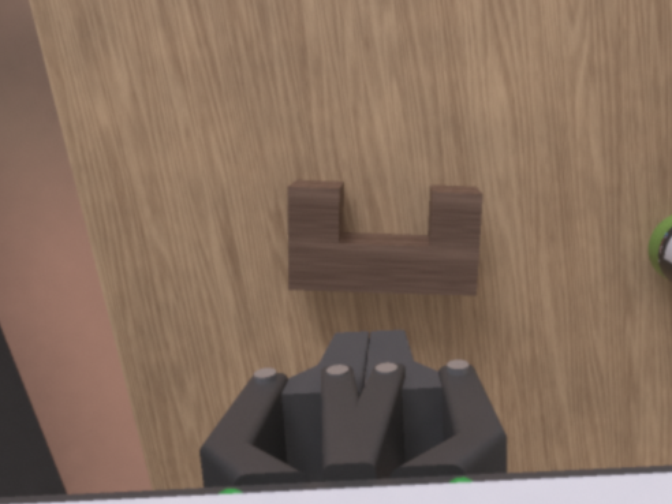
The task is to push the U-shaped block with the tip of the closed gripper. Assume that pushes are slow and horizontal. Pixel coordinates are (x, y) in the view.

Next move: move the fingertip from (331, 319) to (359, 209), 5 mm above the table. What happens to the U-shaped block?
It slides, and turns clockwise by about 25° (seen from above).
